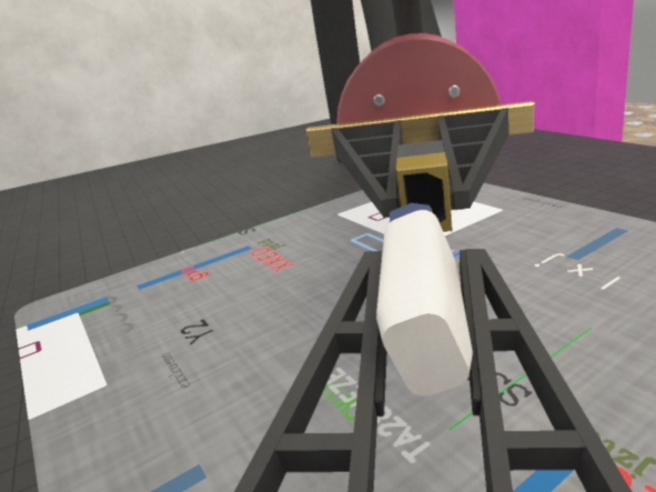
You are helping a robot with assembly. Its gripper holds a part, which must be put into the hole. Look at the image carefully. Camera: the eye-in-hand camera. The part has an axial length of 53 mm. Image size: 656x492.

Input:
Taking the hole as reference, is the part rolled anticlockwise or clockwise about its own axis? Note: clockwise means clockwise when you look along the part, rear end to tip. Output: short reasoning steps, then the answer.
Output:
Across its tip, its midline runs from [402, 237] to [437, 223]
Matched to the hole, that would run from [400, 232] to [438, 228]
So it's rolled about 17° anticlockwise
Answer: anticlockwise
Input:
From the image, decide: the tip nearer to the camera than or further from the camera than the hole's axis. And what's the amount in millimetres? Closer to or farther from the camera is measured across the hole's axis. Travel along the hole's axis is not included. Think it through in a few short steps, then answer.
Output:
Tip at [419, 230], hole at [425, 201]
Gap along the axis ≈ 10.5 mm
Pushed straight in, it lands at [419, 215]
Its miss has a component of 13.4 px further from the camera
Scale that way ≈ 3.42 px/mm
Offset = 13.4 / 3.42 = 3.9 mm
Answer: 3.9 mm further
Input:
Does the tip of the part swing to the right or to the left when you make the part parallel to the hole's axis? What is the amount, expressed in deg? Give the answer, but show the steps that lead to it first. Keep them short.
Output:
Tip at [419, 230]
50 mm back along its center line: [426, 346]
If it were straight, that would be at [424, 344]
The difference has a component of 1.6 px to the right
At about 5.82 px/mm, that's 1.6 / 5.82 = 0.3 mm
Its rear end leans asin(0.3 / 50) = 0° that way
Answer: 0°
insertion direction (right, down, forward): [0.00, -0.47, 0.88]
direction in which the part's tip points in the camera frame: [0.00, -0.48, 0.88]
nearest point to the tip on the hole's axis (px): [426, 215]
